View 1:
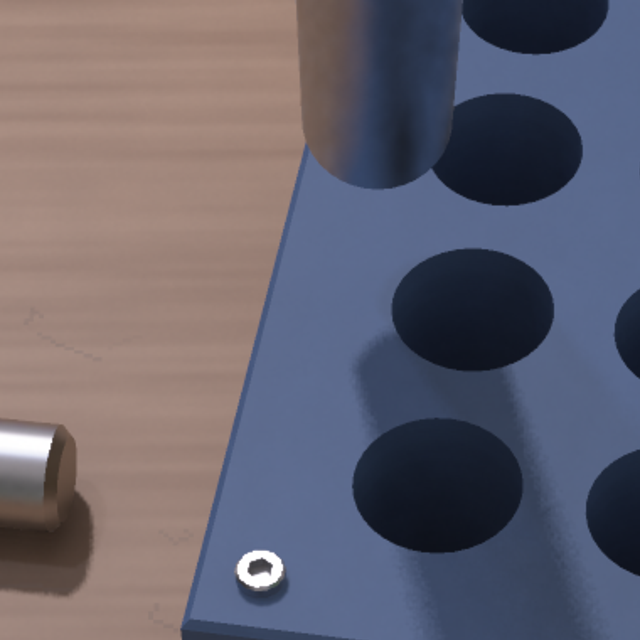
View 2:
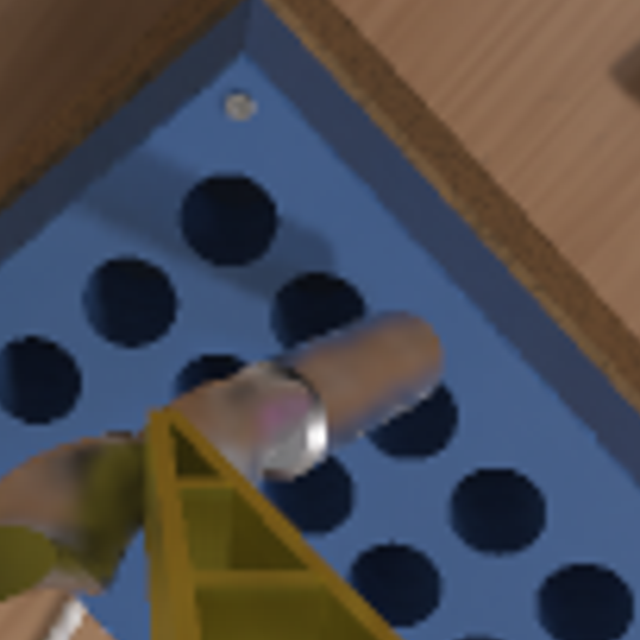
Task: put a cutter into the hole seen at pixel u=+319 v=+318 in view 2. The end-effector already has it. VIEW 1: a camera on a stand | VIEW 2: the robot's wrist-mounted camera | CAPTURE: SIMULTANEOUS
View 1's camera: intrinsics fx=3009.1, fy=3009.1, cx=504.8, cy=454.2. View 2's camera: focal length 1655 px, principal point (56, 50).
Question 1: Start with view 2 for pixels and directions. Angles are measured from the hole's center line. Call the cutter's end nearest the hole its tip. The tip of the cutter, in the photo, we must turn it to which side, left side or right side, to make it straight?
left
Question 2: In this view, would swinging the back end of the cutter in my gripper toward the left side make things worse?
Yes
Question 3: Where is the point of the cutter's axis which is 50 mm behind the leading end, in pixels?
(262, 425)
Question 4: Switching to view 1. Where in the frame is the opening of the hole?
(472, 308)
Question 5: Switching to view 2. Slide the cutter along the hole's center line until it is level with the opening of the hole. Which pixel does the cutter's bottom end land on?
(395, 310)
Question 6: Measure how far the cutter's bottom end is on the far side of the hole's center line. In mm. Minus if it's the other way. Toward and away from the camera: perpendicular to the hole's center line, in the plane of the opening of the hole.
-1.0
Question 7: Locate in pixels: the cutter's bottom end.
(399, 355)
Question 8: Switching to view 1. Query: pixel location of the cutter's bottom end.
(377, 123)
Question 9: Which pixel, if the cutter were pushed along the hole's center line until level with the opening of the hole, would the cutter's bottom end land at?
(381, 246)
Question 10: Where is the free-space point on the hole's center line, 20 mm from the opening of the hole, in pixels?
(473, 147)
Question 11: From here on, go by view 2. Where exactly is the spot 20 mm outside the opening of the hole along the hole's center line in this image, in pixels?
(318, 378)
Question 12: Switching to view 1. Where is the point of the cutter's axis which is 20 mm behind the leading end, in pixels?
(378, 32)
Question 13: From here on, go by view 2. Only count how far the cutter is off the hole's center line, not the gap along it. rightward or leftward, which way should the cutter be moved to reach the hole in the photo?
leftward
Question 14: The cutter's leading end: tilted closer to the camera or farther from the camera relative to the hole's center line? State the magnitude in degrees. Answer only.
Farther, 15 degrees
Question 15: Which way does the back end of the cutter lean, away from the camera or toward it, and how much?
Toward the camera, 15 degrees.
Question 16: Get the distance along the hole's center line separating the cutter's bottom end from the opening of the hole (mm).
15.4 mm
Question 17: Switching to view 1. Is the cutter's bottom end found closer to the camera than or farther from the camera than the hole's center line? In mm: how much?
Farther, 7.4 mm
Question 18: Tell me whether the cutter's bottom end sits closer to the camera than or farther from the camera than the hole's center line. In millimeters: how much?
Farther, 7.4 mm
